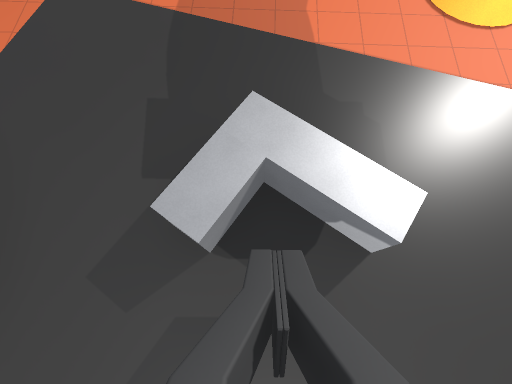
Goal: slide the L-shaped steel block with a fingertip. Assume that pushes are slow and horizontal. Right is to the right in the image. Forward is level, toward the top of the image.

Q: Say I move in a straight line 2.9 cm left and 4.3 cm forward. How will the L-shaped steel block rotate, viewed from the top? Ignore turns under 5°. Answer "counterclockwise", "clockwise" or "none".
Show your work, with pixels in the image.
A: The push goes from (274, 272) to (206, 168).
In the image, it goes mostly up.
The center of mass is at (280, 179). Projected to the push's height, it's at (281, 174).
The push's line passes left of the center of mass.
Pushing up, left of the center of mass, turns it clockwise.
Answer: clockwise

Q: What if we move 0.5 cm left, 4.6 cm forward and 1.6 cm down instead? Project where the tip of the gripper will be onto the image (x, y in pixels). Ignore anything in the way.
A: (259, 177)
